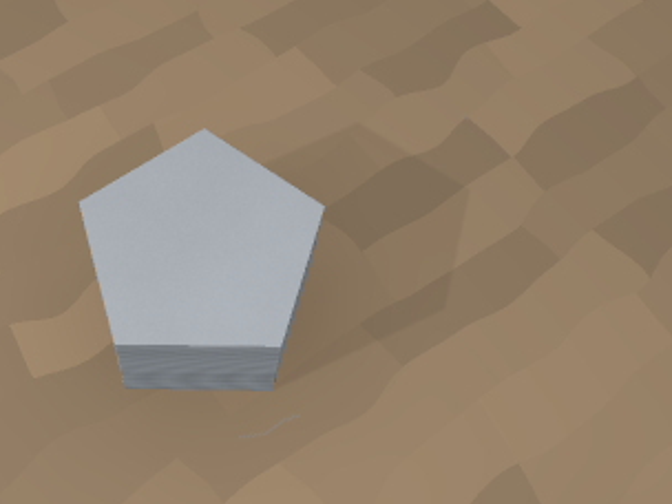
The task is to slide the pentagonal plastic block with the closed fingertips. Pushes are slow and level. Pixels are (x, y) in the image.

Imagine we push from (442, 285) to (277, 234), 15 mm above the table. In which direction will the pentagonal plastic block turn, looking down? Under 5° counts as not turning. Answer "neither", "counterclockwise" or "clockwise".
counterclockwise
